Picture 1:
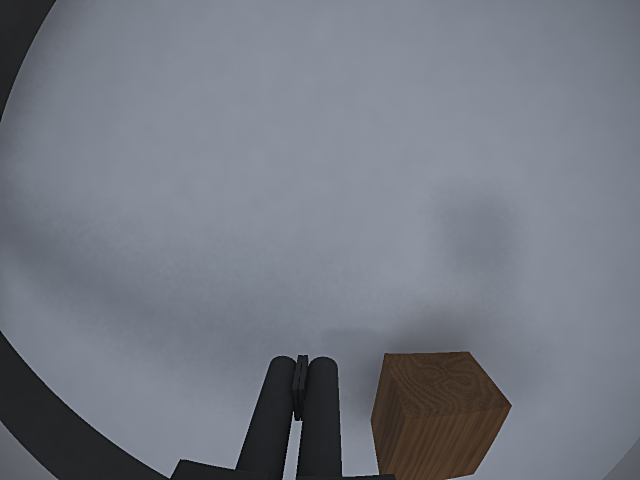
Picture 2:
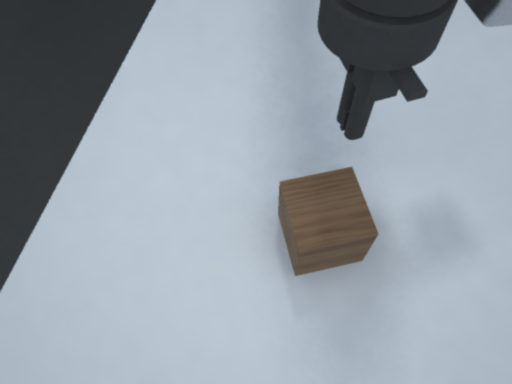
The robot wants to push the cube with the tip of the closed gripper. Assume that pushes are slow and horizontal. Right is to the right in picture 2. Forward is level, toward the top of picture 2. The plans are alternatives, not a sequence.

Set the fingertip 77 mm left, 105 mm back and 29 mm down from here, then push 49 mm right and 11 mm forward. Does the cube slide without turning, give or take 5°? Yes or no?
No

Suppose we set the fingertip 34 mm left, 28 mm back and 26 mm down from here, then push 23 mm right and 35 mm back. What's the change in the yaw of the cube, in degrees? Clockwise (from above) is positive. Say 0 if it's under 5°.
31

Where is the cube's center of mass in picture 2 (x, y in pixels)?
(322, 222)

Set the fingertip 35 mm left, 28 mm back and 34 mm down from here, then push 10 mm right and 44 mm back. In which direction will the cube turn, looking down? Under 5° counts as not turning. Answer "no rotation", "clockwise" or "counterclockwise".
no rotation

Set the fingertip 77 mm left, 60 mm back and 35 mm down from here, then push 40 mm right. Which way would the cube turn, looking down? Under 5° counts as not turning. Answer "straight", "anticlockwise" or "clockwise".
clockwise

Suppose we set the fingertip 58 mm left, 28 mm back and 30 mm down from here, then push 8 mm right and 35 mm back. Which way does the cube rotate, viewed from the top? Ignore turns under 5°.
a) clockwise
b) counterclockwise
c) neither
b

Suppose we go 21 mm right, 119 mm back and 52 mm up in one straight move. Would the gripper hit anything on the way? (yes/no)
no

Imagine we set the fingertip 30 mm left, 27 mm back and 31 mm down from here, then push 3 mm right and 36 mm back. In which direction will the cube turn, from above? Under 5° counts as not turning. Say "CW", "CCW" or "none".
none

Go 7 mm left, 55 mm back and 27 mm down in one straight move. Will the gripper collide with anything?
Yes.

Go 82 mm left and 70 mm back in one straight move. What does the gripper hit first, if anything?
The cube

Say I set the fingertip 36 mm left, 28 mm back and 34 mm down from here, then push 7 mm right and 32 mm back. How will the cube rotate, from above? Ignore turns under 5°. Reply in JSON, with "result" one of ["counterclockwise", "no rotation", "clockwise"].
{"result": "no rotation"}

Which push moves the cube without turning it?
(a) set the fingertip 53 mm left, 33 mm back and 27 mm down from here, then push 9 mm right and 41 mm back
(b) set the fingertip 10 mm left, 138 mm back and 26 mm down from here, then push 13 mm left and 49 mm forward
(b)

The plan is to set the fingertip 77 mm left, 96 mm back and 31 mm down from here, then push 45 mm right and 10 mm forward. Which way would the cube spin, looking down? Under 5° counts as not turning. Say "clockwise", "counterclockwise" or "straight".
counterclockwise

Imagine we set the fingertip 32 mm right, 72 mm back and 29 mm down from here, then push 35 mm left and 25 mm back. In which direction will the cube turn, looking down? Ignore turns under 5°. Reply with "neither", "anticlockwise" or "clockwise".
clockwise

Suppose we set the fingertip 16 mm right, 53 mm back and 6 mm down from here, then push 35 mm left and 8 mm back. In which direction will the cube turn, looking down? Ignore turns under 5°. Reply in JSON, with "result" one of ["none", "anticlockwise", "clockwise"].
{"result": "anticlockwise"}

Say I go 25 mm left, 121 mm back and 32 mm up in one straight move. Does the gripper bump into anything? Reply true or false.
true
